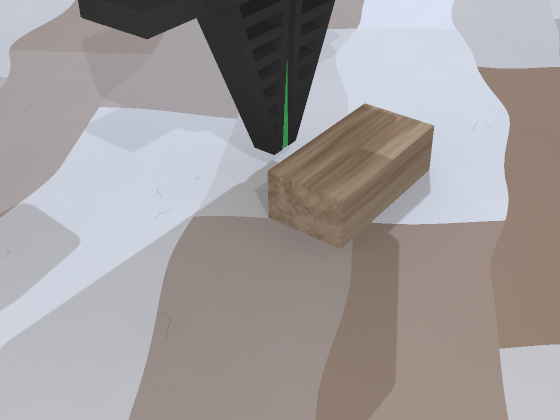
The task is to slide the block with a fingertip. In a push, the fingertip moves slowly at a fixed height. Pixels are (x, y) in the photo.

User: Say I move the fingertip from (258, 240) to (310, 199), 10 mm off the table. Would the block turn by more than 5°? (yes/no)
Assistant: no
